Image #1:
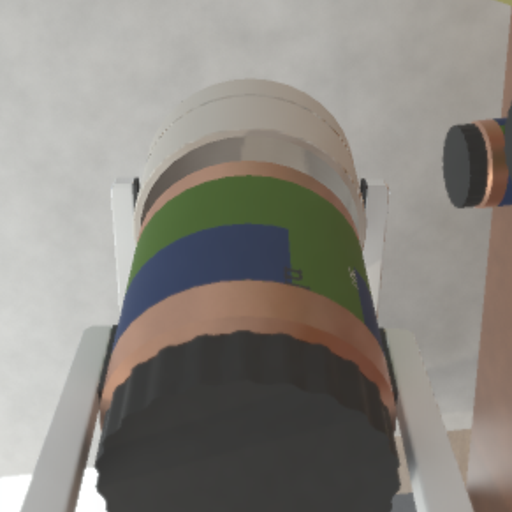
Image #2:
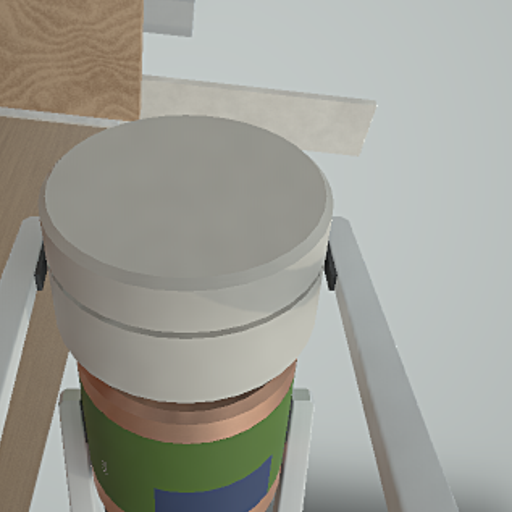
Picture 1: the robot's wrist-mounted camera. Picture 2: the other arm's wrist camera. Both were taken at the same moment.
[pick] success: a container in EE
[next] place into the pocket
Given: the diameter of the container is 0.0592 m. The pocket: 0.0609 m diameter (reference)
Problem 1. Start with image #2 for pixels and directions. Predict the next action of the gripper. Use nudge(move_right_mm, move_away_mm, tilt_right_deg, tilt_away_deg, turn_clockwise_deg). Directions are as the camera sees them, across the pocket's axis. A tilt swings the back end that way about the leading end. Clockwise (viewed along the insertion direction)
nudge(-0.3, -0.4, 0, 0, 0)
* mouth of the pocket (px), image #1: (249, 237)
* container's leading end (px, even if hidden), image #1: (248, 257)
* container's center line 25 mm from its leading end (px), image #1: (247, 317)
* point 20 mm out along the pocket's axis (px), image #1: (249, 280)
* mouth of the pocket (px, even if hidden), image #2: (185, 293)
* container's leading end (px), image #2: (186, 320)
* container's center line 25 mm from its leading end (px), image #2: (186, 382)
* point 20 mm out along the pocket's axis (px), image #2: (185, 347)
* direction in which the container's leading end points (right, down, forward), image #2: [0.00, -0.83, -0.56]
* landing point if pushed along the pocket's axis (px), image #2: (186, 292)
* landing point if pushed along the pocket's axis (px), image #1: (248, 236)

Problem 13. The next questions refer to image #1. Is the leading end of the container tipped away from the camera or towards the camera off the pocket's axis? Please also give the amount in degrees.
0.0 deg
